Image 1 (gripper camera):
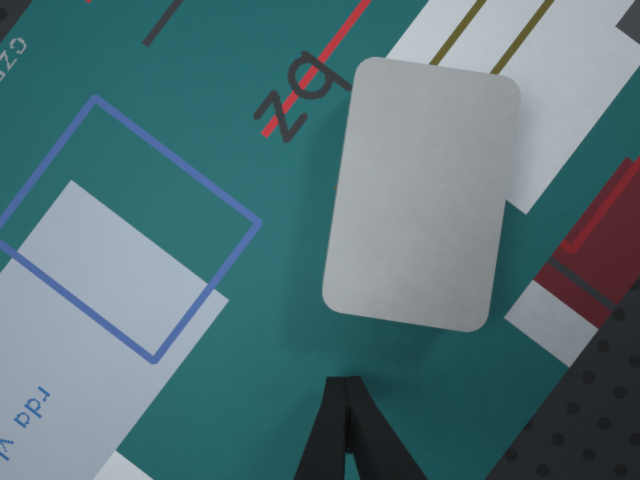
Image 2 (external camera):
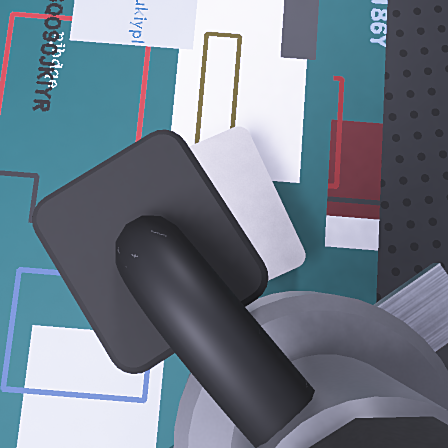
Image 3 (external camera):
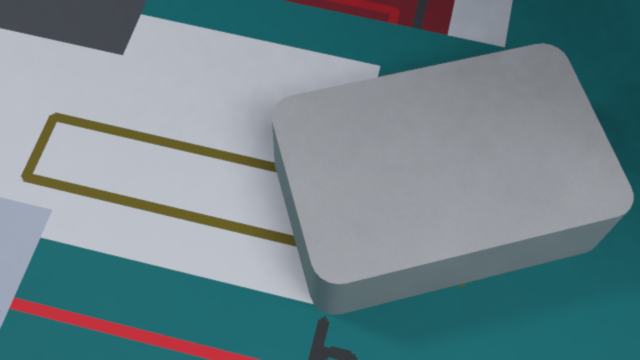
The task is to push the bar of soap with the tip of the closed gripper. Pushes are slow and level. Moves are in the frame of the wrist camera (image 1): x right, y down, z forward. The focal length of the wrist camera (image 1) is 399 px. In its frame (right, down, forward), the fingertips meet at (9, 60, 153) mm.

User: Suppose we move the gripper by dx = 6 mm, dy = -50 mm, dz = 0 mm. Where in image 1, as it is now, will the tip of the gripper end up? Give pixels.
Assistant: (359, 266)

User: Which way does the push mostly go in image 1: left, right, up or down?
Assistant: up

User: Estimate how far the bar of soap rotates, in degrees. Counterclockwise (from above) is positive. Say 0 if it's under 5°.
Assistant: -7

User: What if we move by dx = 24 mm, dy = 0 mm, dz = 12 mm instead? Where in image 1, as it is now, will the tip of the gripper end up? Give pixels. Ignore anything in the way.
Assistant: (399, 385)
